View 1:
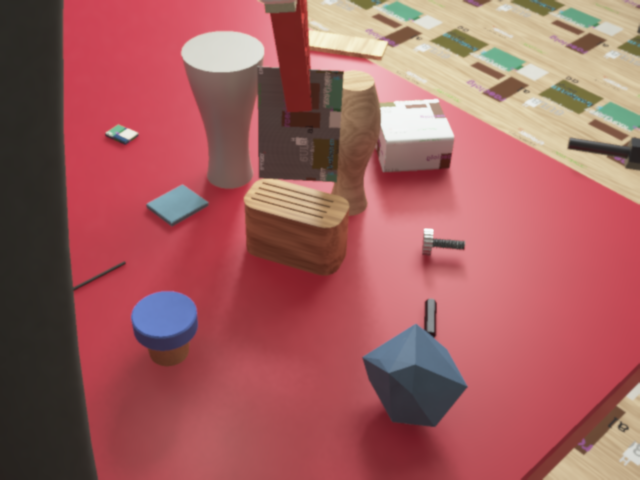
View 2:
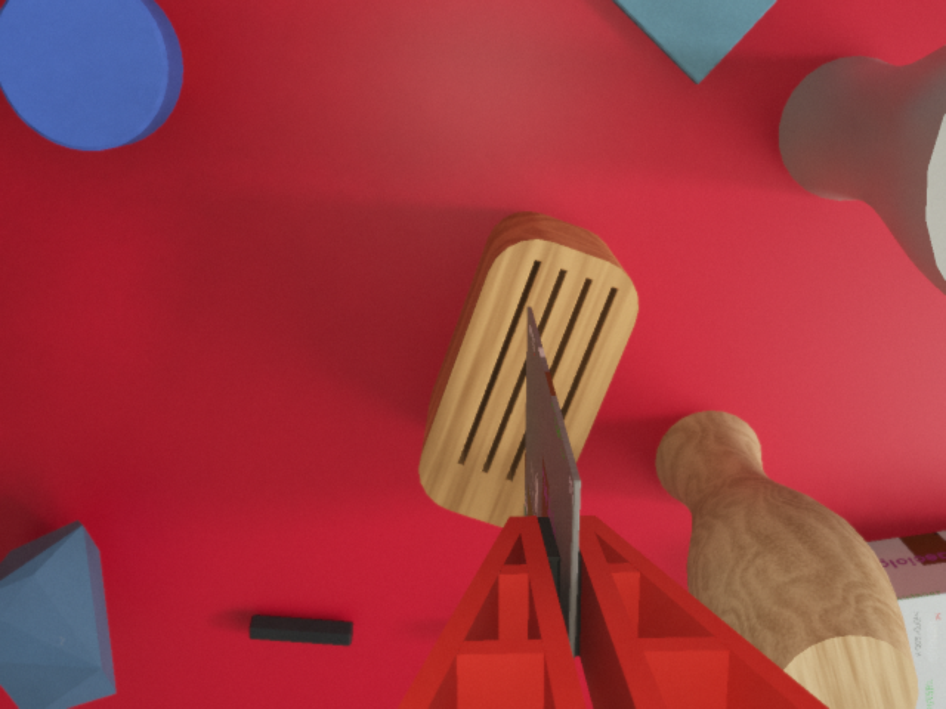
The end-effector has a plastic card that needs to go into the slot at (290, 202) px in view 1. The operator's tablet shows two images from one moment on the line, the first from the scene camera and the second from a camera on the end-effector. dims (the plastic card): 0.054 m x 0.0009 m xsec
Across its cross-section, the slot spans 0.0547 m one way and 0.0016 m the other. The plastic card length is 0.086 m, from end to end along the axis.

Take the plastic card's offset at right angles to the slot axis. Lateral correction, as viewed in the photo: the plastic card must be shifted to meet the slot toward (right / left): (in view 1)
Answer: Left
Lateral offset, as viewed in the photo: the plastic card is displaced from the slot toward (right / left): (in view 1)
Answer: Right
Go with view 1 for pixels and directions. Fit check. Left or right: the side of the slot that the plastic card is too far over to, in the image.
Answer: Right
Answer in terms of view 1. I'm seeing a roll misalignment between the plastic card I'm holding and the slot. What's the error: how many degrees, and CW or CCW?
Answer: 20° CCW
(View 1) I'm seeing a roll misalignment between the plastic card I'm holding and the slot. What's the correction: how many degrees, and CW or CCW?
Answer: 20° CW
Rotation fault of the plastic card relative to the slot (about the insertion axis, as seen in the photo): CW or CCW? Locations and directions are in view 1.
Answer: CCW
